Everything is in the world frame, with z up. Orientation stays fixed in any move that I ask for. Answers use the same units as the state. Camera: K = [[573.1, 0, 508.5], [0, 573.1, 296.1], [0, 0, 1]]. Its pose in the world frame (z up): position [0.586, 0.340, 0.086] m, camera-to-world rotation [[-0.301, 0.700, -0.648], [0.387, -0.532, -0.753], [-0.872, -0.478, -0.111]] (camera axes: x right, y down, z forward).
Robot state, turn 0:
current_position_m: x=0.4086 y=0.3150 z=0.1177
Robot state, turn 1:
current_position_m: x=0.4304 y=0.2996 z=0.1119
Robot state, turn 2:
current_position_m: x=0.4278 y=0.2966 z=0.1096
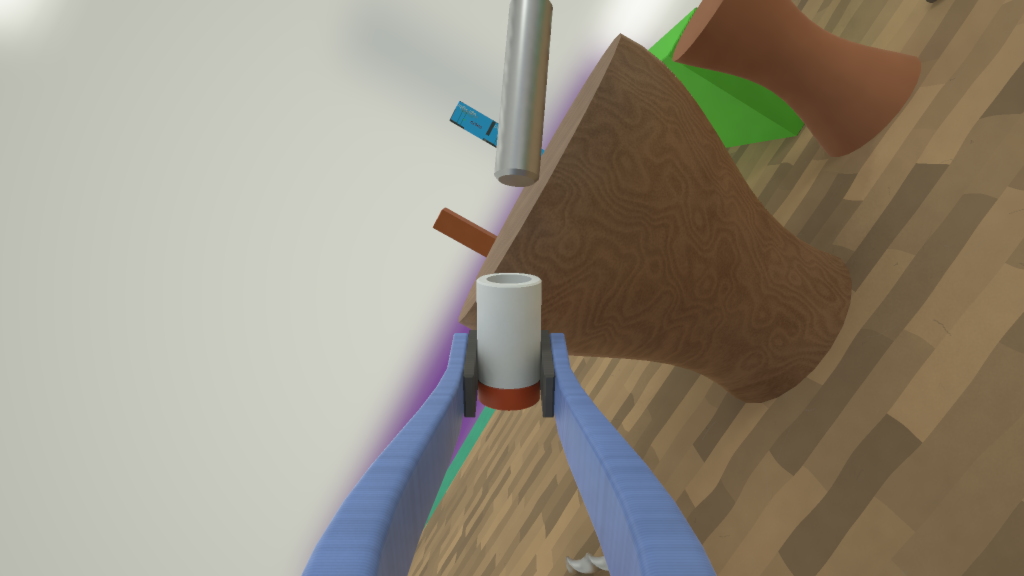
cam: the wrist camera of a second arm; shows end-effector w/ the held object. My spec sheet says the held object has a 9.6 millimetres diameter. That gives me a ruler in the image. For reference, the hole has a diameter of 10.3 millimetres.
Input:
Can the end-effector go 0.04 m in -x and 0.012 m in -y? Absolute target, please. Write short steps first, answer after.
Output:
Now at x=0.4278 y=0.2966 z=0.1096
Move by x=-0.0400 y=-0.0120 z=0.0000
x: 0.4278 - 0.0400 = 0.3878
y: 0.2966 - 0.0120 = 0.2846
z: 0.1096 + 0.0000 = 0.1096
Final answer: x=0.3878 y=0.2846 z=0.1096
